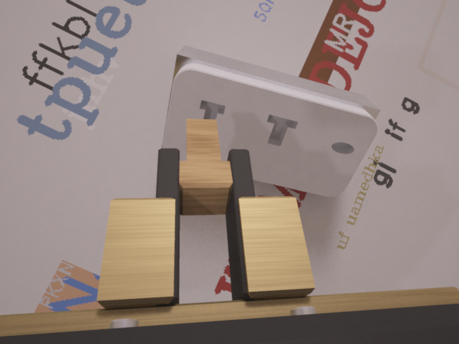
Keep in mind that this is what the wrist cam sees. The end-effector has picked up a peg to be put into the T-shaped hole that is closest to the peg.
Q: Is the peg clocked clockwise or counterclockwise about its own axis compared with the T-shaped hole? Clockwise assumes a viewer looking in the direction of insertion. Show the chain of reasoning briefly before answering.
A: Across its tip, its midline runs from (186, 130) to (215, 131)
Matched to the T-shaped hole, that would run from (186, 128) to (214, 133)
So it's rolled about 9° counterclockwise
=> Counterclockwise

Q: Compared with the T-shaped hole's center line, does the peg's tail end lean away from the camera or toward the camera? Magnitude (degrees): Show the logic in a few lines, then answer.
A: Tip at (200, 130)
30 mm back along its center line: (204, 191)
If it were straight, that would be at (191, 172)
The difference has a component of 18.6 px away from the camera
At about 2.76 px/mm, that's 18.6 / 2.76 = 6.7 mm
Its tail end leans asin(6.7 / 30) = 13° that way, so its tip points toward the camera
=> Away, 13°

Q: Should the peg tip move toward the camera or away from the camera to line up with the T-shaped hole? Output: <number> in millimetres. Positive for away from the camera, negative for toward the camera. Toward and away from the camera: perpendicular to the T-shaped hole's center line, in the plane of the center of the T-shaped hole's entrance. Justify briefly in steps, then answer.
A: Tip at (200, 130), T-shaped hole at (210, 114)
Gap along the axis ≈ 41.9 mm
Pushed straight in, it lands at (208, 96)
Its miss has a component of 17.3 px toward the camera
Scale that way ≈ 1.91 px/mm
Offset = 17.3 / 1.91 = 9.1 mm
=> +9.1

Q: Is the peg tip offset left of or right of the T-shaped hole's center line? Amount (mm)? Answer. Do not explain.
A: Left, 2.8 mm

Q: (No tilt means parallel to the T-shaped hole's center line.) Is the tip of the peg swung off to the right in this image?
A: No.

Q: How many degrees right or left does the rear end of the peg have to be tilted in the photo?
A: 10° left.
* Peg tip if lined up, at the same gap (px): (203, 153)
